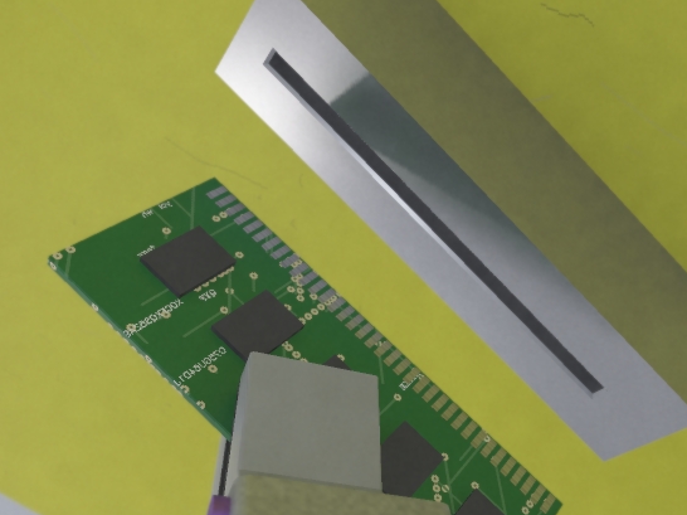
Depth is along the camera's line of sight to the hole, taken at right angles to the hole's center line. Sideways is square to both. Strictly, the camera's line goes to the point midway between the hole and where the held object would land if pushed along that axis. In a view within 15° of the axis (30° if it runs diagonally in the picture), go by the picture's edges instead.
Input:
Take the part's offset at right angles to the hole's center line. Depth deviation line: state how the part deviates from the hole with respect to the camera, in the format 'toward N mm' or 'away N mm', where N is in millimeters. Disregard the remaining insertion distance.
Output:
away 9.3 mm
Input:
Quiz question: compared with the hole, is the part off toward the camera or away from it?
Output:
Away from it
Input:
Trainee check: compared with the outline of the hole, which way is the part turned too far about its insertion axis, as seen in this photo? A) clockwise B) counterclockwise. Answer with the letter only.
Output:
B
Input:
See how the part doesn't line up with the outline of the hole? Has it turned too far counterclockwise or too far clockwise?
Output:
counterclockwise
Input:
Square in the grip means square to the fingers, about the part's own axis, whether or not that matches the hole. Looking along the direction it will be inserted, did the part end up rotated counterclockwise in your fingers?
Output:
No
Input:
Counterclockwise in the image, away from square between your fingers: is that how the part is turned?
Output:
No
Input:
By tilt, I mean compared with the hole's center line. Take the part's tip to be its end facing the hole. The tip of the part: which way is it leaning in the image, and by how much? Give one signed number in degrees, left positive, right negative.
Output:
-8°
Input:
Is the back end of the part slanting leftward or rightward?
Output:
It slants leftward.
